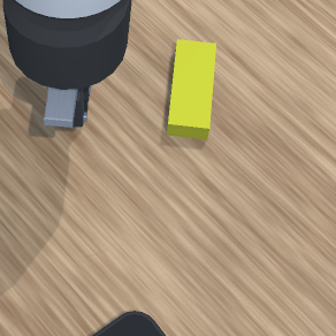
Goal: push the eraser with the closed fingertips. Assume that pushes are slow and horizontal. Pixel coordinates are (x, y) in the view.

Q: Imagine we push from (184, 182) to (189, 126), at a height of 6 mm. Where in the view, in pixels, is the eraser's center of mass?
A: (191, 88)

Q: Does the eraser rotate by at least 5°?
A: No
